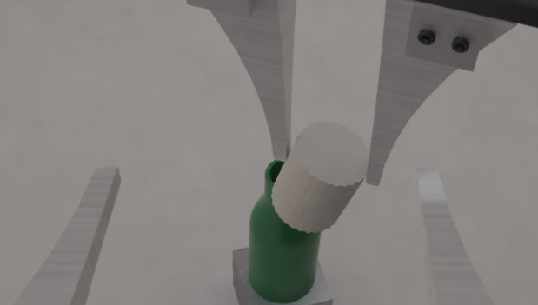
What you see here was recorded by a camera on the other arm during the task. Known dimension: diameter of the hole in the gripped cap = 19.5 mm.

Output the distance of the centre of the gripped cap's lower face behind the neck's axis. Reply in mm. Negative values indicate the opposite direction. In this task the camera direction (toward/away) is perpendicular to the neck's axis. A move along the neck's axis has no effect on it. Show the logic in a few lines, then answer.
Lower end at [306, 201], neck at [289, 174]
Gap along the axis ≈ 3.4 mm
Pushed straight on, it lands at [305, 206]
Its miss has a component of 31.0 px toward the viewer
Scale that way ≈ 2.15 px/mm
Offset = 31.0 / 2.15 = 14.4 mm
Answer: -14.4

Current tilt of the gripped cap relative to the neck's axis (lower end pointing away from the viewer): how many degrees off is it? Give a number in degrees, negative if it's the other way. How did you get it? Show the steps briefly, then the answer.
Lower end at [306, 201]
20 mm back along its center line: [324, 169]
If it were straight, that would be at [310, 163]
The difference has a component of 3.5 px toward the viewer
At about 2.28 px/mm, that's 3.5 / 2.28 = 1.5 mm
Its back end leans asin(1.5 / 20) = 4° that way, so its lower end points away from the viewer
Answer: 4

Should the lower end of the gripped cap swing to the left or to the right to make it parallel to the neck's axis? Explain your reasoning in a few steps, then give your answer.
Lower end at [306, 201]
20 mm back along its center line: [324, 169]
If it were straight, that would be at [310, 163]
The difference has a component of 14.5 px to the right
At about 3.02 px/mm, that's 14.5 / 3.02 = 4.8 mm
Its back end leans asin(4.8 / 20) = 14° that way, so its lower end points to the left
Answer: right

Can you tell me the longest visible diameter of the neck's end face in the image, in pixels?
50

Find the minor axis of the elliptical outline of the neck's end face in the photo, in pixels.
38

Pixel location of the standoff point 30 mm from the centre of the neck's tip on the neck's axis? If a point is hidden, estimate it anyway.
[294, 116]

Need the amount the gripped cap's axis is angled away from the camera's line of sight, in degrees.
37

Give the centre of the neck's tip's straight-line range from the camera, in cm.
27.2 cm
